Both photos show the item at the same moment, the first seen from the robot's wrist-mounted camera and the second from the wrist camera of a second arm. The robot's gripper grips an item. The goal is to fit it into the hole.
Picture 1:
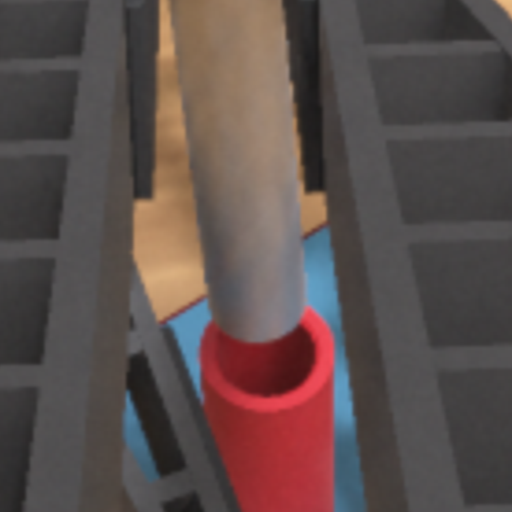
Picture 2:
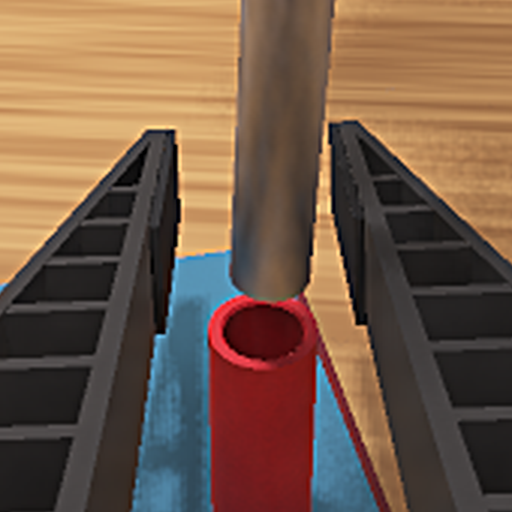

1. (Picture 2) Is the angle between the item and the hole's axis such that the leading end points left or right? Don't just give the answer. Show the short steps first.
Leading end at (269, 273)
30 mm back along its center line: (284, 51)
If it were straight, that would be at (273, 49)
The difference has a component of 11.6 px right
At about 9.85 px/mm, that's 11.6 / 9.85 = 1.2 mm
Its back end leans asin(1.2 / 30) = 2° that way, so its leading end points left
Answer: left
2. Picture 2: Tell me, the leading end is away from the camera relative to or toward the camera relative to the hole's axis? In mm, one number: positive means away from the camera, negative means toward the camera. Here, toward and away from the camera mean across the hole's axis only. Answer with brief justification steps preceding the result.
Picture 2: leading end at (269, 273), hole at (263, 329)
Picture 1: leading end at (257, 299), hole at (266, 351)
Let g be the gap along the axis, d the offset away from picture 2's camera, and s the offset to the right in picture 2
s ≈ 0.7 mm
In picture 2 it looks 6.2 mm out along the axis: 0.73 g + 0.69 d = 6.2
In picture 1 it looks 4.7 mm out along the axis: 0.53 g - 0.8 d - 0.29 s = 4.7
Solving: g = 8.8 mm, d = -0.3 mm
Answer: -0.3
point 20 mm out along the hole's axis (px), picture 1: (263, 229)
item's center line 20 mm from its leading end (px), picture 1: (243, 171)
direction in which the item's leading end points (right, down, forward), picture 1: [0.08, 0.72, 0.69]
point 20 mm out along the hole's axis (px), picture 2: (264, 193)
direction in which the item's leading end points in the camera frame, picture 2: [-0.04, 0.83, 0.55]
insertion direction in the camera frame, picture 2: [0.00, 0.84, 0.54]
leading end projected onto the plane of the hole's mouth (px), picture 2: (269, 330)
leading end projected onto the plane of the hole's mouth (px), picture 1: (258, 350)
